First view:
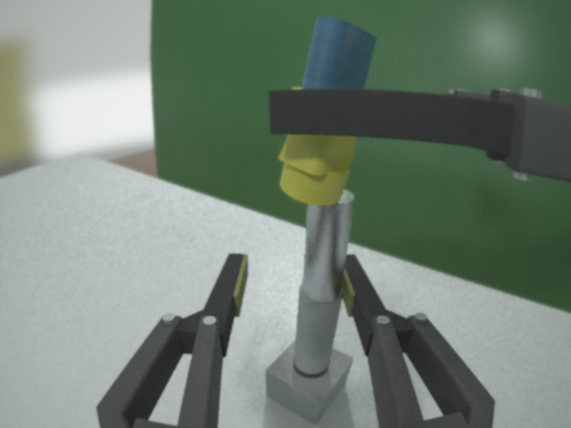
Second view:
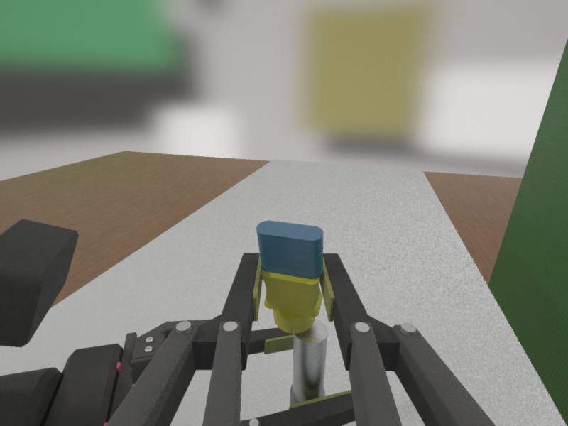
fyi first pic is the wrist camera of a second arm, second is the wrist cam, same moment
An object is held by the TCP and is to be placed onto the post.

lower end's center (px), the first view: (310, 189)
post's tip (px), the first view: (331, 194)
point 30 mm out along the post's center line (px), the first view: (337, 117)
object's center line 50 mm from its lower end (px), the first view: (344, 50)
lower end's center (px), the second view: (294, 315)
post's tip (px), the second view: (310, 329)
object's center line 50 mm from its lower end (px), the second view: (290, 243)
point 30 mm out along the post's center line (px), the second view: (313, 282)
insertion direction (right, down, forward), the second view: [0.00, 0.92, 0.38]
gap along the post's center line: 4.0 mm
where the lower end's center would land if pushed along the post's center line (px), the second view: (294, 321)
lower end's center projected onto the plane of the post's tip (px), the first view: (310, 199)

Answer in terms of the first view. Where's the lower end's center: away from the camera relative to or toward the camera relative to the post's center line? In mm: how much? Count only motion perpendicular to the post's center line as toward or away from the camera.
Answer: toward, 7.2 mm

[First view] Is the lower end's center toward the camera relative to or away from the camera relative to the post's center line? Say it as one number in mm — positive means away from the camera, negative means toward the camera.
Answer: -7.2

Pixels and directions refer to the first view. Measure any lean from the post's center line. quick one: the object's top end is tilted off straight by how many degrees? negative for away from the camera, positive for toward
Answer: +6°

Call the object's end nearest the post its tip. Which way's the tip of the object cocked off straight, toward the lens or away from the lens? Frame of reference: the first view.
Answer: Away

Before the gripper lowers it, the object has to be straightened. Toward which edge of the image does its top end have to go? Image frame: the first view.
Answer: Left
